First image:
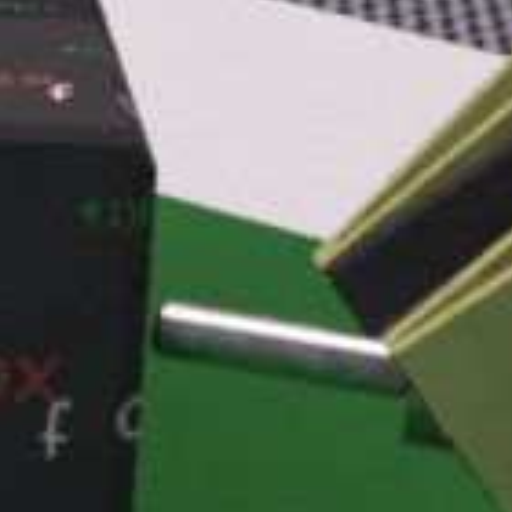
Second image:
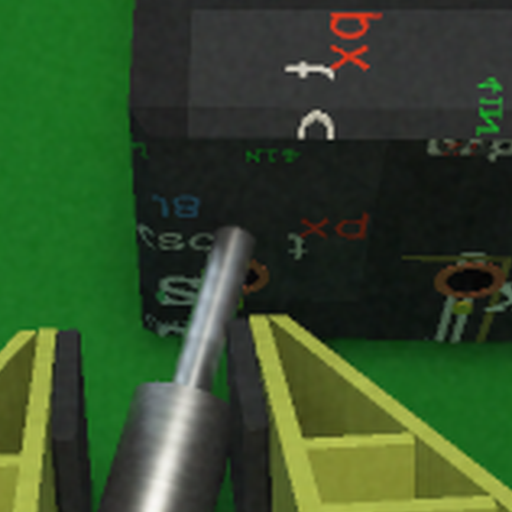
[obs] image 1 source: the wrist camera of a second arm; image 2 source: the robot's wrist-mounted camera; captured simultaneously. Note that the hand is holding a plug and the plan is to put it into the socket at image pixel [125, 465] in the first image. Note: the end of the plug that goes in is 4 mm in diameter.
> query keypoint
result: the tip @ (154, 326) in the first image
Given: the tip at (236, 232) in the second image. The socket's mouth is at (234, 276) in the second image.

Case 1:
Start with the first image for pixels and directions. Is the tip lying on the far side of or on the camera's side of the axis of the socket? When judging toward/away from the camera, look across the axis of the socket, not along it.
Camera's side
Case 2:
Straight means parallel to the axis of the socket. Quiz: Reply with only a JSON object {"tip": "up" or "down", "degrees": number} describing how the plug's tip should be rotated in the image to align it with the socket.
{"tip": "down", "degrees": 7.8}
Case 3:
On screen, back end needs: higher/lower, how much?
Higher, 7.8°
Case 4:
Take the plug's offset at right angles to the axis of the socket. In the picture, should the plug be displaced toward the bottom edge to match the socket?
Yes
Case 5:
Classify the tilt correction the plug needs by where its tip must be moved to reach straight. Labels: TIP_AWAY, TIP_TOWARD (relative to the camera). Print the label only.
TIP_TOWARD
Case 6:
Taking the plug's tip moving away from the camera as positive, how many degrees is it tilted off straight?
11.5°
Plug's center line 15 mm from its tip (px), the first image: (369, 364)
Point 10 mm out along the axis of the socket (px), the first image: (266, 472)
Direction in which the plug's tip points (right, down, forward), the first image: [-0.96, -0.17, 0.21]
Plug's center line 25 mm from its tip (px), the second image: (165, 477)
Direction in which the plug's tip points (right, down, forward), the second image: [0.29, -0.90, 0.34]
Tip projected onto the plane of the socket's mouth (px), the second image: (237, 220)
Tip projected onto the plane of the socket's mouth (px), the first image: (135, 325)
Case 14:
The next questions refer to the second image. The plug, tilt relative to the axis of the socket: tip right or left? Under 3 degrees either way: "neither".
Right
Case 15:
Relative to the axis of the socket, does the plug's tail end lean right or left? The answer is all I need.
Left
